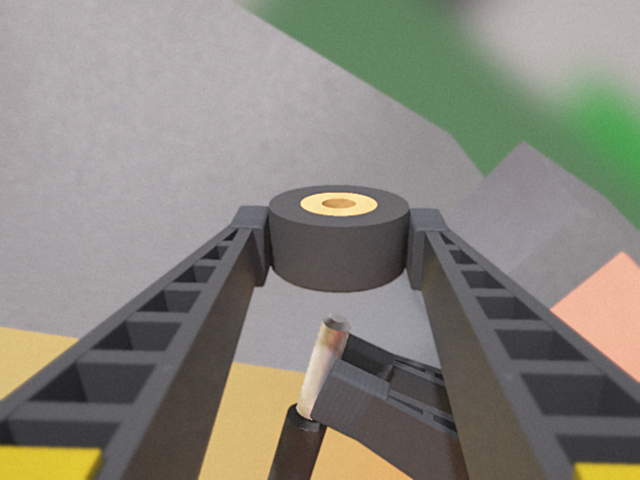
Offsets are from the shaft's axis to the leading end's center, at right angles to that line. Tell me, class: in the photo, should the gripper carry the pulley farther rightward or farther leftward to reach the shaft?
It should carry it farther rightward.

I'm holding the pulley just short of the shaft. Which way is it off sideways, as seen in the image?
Left.

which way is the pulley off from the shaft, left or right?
left

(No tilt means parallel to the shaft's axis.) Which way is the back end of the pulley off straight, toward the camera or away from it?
Toward the camera, by 3°.

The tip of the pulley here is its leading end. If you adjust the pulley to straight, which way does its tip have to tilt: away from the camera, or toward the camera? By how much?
Toward the camera, 3 degrees

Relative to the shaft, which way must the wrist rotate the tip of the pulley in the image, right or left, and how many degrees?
Left, 14 degrees

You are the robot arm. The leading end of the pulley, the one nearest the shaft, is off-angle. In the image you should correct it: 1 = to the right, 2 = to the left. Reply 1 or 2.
2
